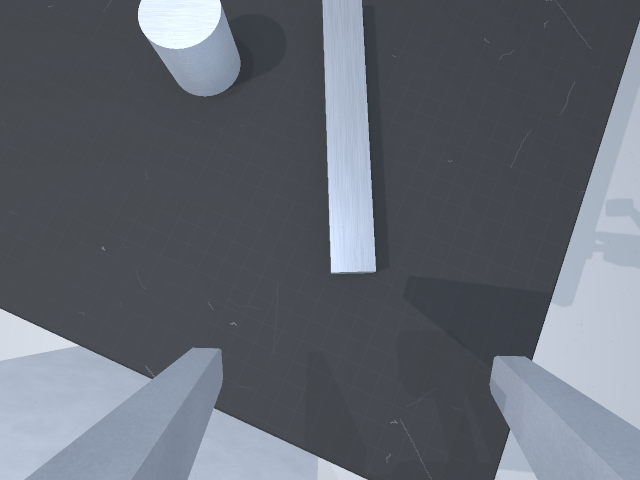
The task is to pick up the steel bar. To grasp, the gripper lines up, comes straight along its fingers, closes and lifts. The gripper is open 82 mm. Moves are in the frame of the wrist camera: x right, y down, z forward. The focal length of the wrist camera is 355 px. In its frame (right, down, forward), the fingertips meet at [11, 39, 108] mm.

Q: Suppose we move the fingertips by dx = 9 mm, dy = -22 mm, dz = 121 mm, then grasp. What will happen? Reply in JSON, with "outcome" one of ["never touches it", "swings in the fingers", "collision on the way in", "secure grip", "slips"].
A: {"outcome": "swings in the fingers"}

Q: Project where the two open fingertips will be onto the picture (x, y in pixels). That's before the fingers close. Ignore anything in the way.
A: [287, 265] and [414, 268]

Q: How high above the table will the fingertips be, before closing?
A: 10 mm

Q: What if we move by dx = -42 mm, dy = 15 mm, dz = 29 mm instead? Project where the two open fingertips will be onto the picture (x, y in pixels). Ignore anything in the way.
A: [134, 375] and [346, 381]

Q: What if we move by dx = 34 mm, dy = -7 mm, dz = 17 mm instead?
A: [330, 327] and [564, 333]
